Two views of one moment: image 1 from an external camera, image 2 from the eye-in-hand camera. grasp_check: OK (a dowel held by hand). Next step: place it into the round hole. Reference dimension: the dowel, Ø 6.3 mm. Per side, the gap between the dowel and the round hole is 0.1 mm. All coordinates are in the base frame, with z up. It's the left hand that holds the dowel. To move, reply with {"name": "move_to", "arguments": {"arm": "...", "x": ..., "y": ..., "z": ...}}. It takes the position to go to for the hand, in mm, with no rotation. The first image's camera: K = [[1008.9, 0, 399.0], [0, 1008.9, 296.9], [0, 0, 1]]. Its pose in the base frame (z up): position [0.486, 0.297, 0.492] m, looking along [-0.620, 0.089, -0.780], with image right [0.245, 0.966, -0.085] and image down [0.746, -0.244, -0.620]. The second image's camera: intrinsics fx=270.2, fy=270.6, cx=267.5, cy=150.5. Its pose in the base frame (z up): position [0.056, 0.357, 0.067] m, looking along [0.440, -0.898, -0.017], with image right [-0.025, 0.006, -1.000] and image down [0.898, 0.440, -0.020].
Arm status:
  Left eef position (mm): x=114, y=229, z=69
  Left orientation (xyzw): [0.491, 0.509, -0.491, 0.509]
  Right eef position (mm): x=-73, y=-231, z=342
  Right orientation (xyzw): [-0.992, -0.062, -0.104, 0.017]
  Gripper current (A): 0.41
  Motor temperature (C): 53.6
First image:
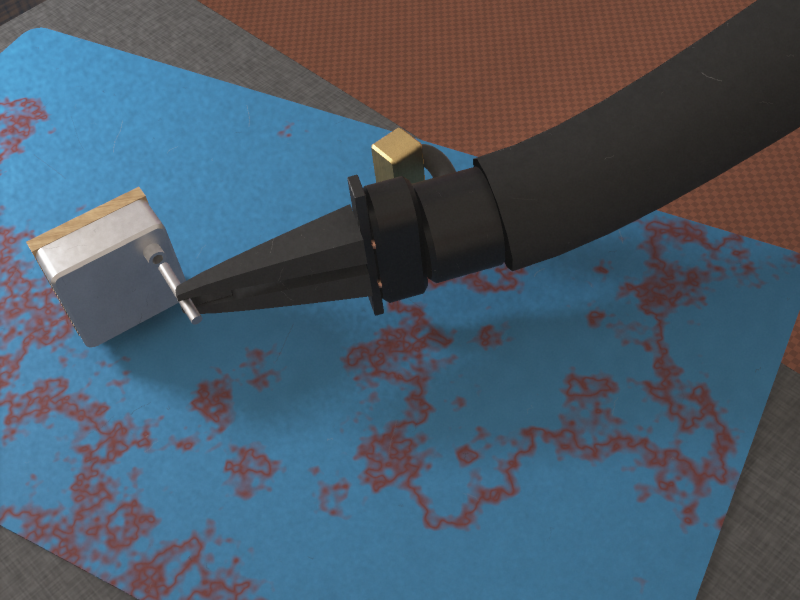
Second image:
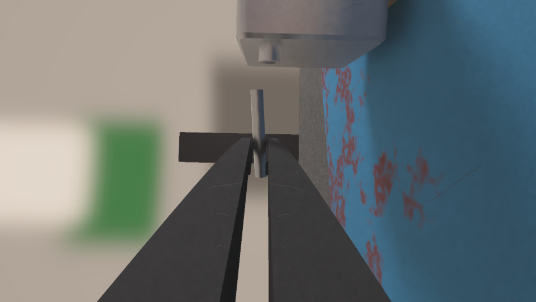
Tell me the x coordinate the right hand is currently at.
-73

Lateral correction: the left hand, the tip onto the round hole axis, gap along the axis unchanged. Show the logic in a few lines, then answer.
Now at x=114, y=229, z=69
Move by x=0, y=0, z=-6
x: 114 + 0 = 114
y: 229 + 0 = 229
z: 69 - 6 = 63
Answer: {"name": "move_to", "arguments": {"arm": "left", "x": 114, "y": 229, "z": 63}}
